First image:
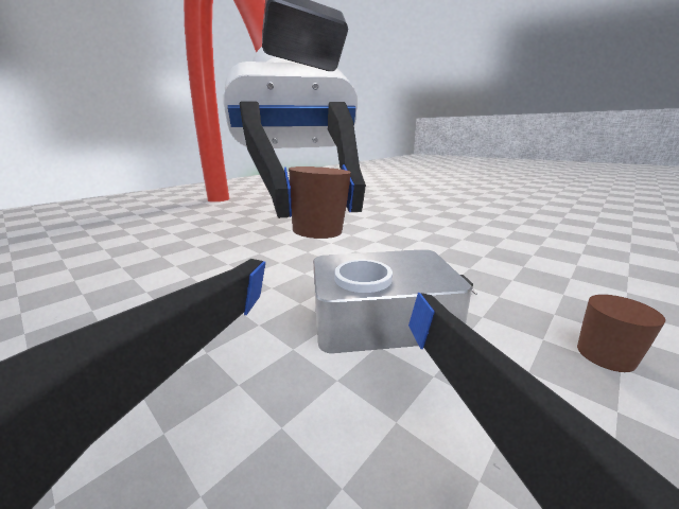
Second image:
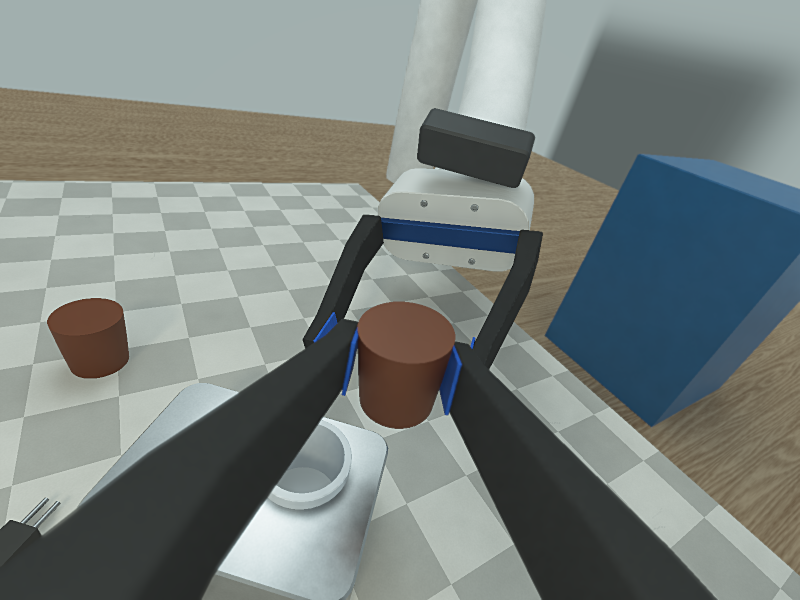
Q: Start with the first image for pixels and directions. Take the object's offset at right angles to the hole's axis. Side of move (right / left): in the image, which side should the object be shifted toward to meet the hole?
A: Right
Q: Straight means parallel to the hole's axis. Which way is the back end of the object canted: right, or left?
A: It's canted right.
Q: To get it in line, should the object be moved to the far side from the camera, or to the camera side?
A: To the far side from the camera, 14.8 mm.
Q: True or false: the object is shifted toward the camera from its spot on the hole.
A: True
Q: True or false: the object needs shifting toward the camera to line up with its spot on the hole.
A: False
